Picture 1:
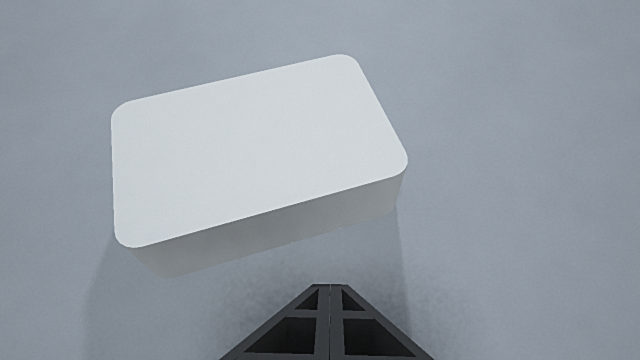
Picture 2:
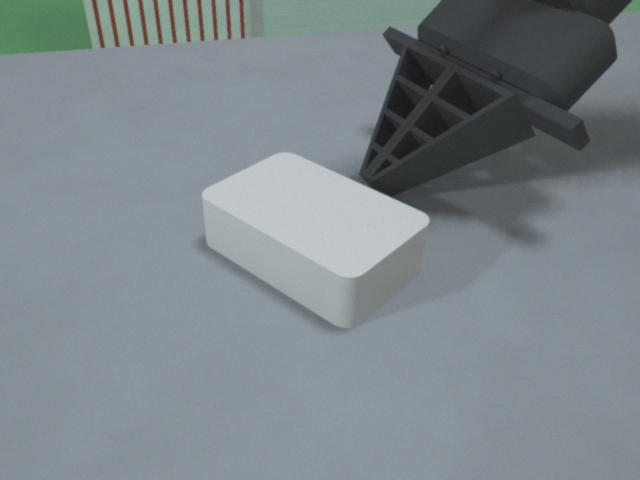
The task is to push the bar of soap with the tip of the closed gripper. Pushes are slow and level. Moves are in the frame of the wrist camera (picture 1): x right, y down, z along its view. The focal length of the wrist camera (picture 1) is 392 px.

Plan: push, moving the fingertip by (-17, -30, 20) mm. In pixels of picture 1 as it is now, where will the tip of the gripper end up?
(272, 190)

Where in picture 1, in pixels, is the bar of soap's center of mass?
(258, 158)

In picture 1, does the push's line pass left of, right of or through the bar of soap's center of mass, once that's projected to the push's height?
Through it

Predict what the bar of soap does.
It slides along with almost no turn.
